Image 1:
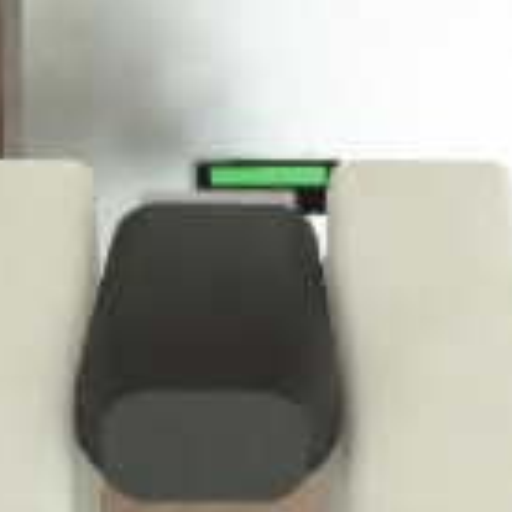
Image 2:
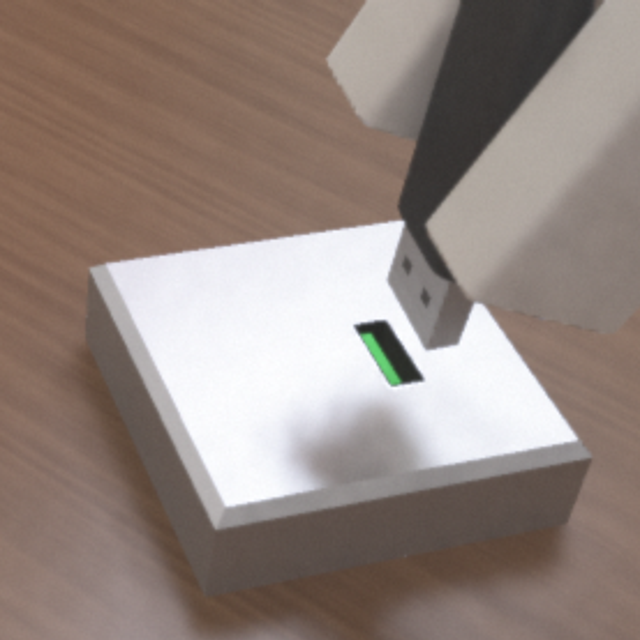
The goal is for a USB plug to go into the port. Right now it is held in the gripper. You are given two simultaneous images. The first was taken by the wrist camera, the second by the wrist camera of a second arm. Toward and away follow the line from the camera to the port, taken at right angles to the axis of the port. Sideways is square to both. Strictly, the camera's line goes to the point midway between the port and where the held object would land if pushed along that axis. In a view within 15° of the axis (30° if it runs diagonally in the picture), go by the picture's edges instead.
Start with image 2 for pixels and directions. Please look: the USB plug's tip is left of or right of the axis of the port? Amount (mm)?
Right, 3 mm
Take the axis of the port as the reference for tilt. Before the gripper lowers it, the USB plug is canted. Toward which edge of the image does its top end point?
Right
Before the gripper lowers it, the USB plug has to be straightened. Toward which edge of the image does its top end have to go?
Left
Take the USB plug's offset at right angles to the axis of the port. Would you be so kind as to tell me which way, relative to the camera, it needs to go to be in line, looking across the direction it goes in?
Away from the camera
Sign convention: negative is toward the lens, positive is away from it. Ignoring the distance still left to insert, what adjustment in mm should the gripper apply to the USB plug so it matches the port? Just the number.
5
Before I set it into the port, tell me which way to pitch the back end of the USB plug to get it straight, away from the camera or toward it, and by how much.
Away from the camera by 5.9°
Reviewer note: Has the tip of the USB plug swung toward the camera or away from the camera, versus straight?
The tip has swung 5.9° away from the camera.
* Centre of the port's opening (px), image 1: [268, 188]
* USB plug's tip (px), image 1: [217, 218]
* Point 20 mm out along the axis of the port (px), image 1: [304, 251]
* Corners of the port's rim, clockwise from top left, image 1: [195, 160], [342, 159], [340, 215], [195, 217]
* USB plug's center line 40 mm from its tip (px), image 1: [208, 389]
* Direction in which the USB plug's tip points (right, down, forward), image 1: [0.02, -0.31, 0.95]
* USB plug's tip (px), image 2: [421, 313]
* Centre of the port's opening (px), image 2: [388, 352]
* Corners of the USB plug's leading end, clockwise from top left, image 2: [384, 280], [418, 274], [459, 346], [424, 352]
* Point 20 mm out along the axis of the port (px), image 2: [420, 220]
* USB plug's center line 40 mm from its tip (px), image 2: [521, 27]
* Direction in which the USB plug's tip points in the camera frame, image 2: [-0.11, 0.55, 0.83]
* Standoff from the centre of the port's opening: 11 mm
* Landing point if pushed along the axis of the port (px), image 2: [404, 381]
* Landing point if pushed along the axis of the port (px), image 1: [204, 186]
